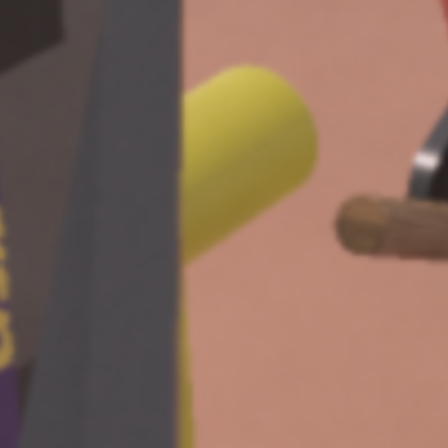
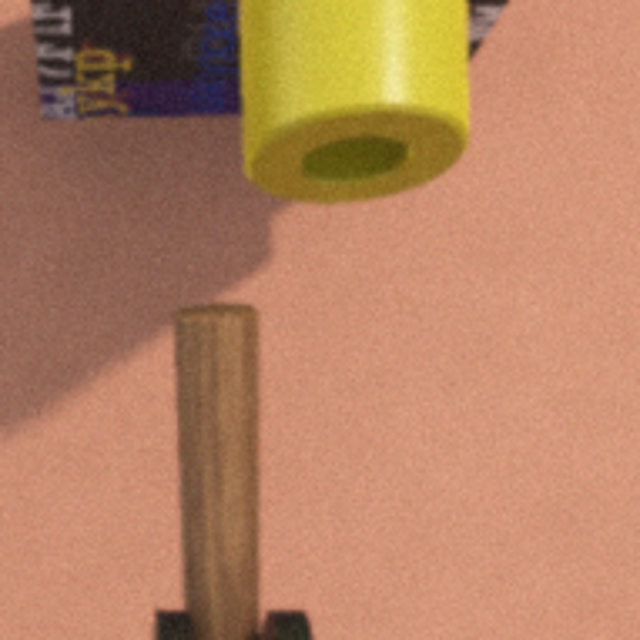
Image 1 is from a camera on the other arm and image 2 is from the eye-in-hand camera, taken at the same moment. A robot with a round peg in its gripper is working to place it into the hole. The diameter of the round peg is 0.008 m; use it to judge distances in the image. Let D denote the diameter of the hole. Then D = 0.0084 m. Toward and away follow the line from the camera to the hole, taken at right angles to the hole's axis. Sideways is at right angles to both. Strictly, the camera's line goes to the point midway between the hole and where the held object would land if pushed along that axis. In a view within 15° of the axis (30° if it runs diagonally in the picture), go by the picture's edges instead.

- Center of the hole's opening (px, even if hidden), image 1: (261, 130)
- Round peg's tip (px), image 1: (360, 224)
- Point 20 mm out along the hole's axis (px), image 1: (342, 78)
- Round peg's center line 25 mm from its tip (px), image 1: (439, 232)
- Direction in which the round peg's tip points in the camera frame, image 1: [-0.48, -0.13, -0.87]
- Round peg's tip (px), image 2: (216, 309)
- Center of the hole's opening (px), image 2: (354, 161)
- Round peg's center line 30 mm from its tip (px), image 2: (221, 606)
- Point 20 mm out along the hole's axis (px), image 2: (360, 413)
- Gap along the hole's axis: 7 mm
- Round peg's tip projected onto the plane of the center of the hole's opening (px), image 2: (213, 230)
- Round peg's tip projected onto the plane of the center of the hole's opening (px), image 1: (331, 246)
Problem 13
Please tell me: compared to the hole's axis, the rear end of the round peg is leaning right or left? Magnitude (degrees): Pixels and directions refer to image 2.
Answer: Left, 2°
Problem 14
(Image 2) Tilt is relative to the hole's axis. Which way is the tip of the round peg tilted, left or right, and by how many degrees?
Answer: Right, 2 degrees
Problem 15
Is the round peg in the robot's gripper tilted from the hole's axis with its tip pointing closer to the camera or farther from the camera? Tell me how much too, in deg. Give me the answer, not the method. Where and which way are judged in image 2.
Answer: Closer, 26°
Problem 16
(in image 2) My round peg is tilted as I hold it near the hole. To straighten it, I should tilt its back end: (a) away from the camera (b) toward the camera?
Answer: b
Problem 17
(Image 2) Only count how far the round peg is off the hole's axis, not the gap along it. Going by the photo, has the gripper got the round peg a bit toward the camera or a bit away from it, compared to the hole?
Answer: A bit away from the camera, 12 mm.
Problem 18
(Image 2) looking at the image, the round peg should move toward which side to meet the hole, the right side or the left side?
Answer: the right side
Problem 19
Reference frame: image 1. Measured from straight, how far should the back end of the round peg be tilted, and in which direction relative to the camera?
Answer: 19°, toward the camera
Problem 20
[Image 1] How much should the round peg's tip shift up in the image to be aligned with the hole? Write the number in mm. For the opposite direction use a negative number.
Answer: 17
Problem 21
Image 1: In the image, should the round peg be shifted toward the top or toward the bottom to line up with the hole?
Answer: Toward the top
